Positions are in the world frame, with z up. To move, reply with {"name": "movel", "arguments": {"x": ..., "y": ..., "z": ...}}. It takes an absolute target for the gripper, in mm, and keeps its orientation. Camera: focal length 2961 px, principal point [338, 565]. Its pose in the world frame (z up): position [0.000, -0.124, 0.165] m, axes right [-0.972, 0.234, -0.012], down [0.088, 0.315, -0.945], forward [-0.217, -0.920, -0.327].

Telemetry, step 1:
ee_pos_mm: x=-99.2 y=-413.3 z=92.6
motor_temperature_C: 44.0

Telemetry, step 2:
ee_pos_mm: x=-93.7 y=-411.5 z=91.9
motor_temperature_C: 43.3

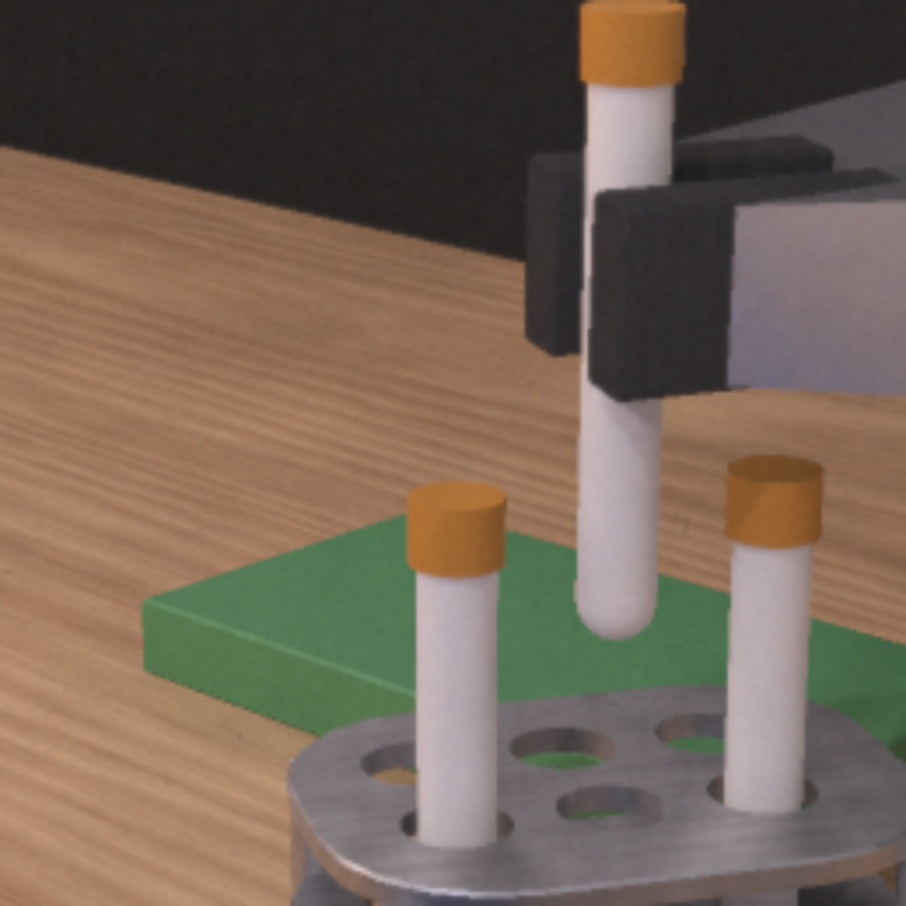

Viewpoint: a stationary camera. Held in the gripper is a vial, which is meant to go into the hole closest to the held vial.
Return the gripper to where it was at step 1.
{"name": "movel", "arguments": {"x": -99.2, "y": -413.3, "z": 92.6}}
